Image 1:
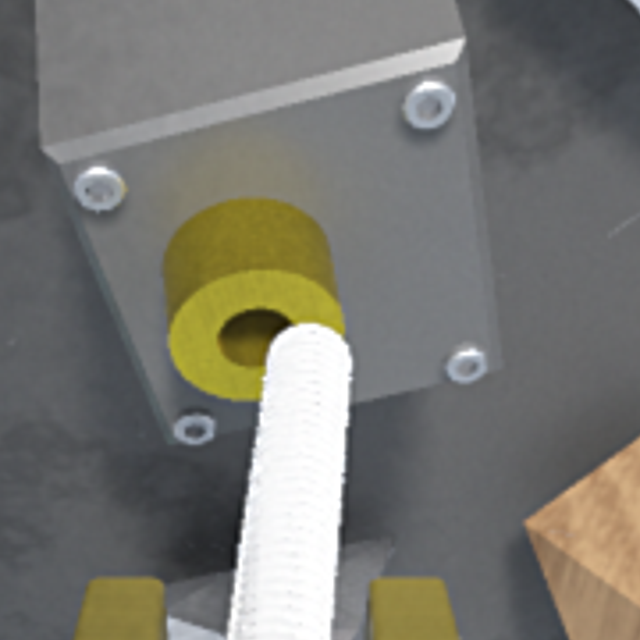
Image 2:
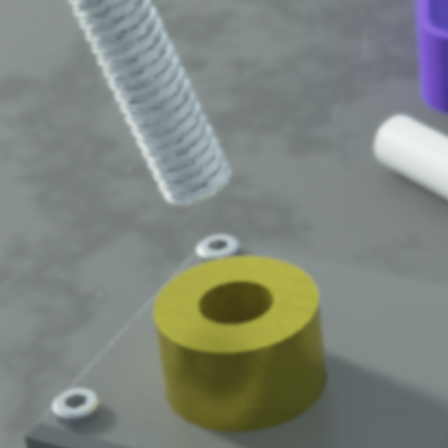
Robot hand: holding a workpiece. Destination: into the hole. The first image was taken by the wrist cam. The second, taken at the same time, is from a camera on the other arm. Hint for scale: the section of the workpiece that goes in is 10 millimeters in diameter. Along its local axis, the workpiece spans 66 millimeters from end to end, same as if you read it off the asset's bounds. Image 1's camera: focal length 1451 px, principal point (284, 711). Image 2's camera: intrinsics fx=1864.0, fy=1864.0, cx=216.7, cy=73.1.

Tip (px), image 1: (309, 359)
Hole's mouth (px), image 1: (257, 338)
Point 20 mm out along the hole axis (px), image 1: (273, 457)
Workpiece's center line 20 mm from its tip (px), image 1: (298, 463)
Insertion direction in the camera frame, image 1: [-0.11, -0.85, 0.51]
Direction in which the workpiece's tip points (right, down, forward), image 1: [0.07, -0.73, 0.68]
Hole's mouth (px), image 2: (235, 302)
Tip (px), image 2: (198, 184)
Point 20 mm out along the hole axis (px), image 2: (219, 175)
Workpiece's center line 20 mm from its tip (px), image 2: (141, 64)
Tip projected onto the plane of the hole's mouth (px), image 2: (209, 265)
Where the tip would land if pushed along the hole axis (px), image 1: (296, 281)
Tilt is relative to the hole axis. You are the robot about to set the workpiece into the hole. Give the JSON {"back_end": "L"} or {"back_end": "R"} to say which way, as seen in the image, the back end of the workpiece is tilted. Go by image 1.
{"back_end": "L"}
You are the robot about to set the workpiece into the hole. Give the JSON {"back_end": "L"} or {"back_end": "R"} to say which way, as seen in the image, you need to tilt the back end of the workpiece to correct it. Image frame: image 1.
{"back_end": "R"}
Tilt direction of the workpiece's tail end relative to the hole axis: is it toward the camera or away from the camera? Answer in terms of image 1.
Toward
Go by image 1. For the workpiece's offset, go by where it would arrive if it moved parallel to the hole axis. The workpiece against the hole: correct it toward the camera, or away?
away
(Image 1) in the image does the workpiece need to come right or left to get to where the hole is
left
